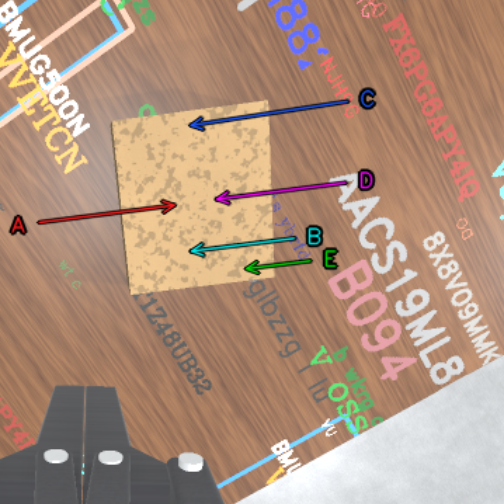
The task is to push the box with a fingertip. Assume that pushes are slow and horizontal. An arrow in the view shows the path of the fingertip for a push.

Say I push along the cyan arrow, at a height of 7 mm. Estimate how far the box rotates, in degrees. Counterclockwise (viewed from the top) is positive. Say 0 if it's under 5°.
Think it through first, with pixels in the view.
The push goes from (294, 238) to (191, 251).
In the view, it goes mostly left.
The center of mass is at (191, 200).
The push's line passes below the center of mass.
Pushing left, below the center of mass, turns it clockwise.
Answer: -34
